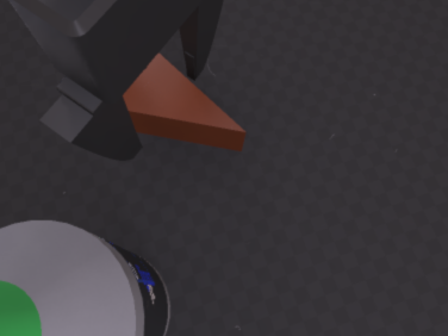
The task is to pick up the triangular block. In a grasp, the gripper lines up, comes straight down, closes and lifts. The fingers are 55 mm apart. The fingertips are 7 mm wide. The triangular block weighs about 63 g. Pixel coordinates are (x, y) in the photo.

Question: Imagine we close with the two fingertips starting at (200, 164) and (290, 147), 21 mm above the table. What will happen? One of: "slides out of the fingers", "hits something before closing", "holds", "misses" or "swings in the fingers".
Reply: misses
